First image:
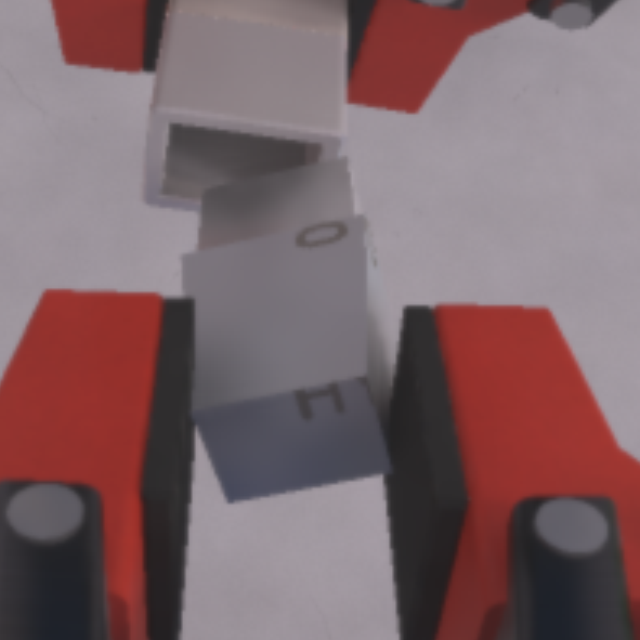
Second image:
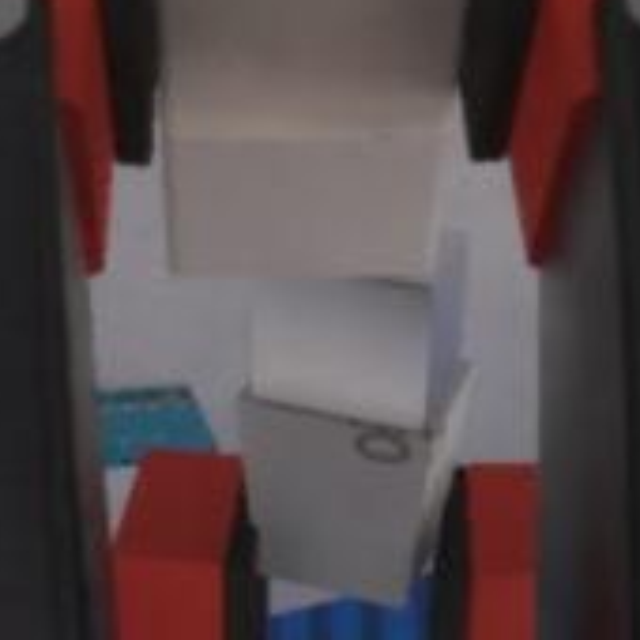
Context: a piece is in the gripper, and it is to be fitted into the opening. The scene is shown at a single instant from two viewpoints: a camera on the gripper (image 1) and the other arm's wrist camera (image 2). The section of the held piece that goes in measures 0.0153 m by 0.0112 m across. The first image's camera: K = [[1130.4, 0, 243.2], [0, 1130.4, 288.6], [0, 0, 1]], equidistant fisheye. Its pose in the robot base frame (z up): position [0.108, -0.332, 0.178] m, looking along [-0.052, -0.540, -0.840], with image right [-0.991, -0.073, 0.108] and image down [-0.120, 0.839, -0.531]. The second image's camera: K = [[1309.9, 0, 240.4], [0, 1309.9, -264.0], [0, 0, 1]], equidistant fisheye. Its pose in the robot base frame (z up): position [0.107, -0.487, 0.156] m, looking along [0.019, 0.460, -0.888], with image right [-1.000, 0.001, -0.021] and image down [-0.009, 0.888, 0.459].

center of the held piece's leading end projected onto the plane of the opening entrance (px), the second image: (367, 203)
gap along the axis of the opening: 5 mm
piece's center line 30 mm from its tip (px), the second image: (351, 520)

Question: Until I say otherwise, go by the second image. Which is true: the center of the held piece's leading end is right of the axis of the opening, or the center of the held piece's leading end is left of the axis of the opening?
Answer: right
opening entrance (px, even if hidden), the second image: (297, 205)

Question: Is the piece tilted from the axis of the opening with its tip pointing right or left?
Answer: left
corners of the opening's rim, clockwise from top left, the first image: (168, 124), (322, 146), (302, 216), (160, 197)

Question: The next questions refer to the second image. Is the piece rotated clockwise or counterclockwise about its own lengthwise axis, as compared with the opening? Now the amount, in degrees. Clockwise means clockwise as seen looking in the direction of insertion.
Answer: counterclockwise, 24.2°

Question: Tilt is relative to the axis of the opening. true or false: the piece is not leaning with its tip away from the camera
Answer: false
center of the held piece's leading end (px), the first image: (288, 215)
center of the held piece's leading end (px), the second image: (363, 243)

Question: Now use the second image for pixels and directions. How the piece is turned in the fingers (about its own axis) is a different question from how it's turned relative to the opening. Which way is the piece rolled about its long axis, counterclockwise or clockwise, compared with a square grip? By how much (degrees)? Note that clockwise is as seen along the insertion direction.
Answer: counterclockwise, 17.4°
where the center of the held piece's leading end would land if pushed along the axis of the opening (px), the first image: (290, 180)
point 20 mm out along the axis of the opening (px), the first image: (223, 329)
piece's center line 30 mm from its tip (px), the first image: (292, 403)
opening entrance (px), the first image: (238, 172)

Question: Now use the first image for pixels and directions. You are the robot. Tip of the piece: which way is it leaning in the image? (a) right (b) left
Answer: b
